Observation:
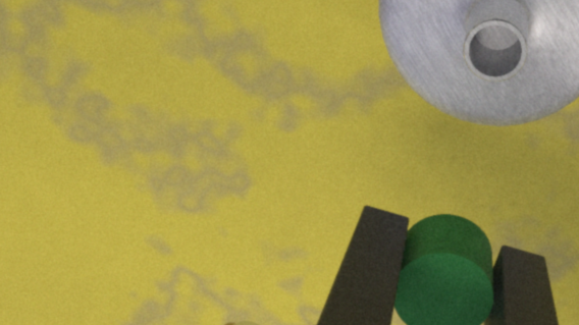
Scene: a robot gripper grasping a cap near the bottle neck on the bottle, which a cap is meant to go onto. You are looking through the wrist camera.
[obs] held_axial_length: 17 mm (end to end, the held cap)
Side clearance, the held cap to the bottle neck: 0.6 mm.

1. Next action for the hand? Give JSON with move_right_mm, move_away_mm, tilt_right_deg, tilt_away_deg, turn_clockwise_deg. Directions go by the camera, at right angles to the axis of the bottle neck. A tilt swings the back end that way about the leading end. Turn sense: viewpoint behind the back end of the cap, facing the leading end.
{"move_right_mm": 4.6, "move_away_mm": -32.8, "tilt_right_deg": -2, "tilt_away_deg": 4, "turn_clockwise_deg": 0}

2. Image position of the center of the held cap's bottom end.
(445, 254)

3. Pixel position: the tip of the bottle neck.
(495, 51)

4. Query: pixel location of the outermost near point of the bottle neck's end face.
(499, 19)

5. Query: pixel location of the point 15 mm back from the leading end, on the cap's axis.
(443, 293)

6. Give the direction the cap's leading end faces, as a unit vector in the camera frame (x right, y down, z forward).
[0.03, -0.50, 0.87]

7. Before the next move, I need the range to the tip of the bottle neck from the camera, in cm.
19.0 cm

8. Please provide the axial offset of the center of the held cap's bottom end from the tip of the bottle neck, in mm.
33 mm

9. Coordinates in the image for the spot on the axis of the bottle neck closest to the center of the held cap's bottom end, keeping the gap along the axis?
(488, 112)

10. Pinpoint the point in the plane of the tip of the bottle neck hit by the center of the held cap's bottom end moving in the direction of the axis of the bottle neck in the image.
(457, 179)
